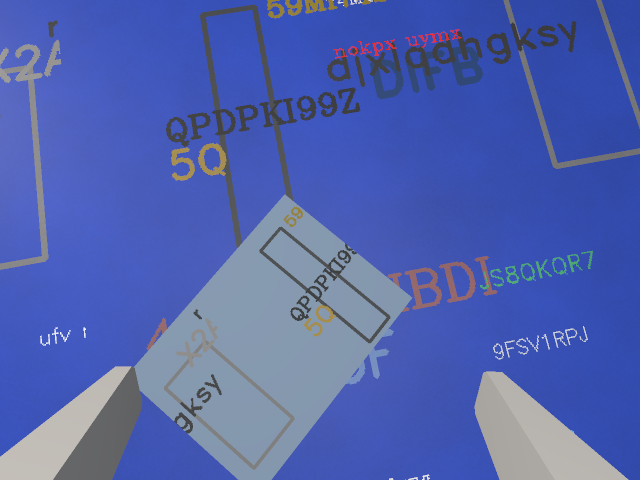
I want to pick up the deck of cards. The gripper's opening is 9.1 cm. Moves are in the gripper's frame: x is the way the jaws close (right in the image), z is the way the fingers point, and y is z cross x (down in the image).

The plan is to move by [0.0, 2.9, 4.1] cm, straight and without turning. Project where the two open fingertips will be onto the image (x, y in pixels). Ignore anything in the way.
[192, 360] and [426, 364]

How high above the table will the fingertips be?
-0.7 cm

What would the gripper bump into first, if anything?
The deck of cards

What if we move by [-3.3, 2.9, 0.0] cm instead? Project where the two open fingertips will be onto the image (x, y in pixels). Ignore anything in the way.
[41, 457] and [349, 460]
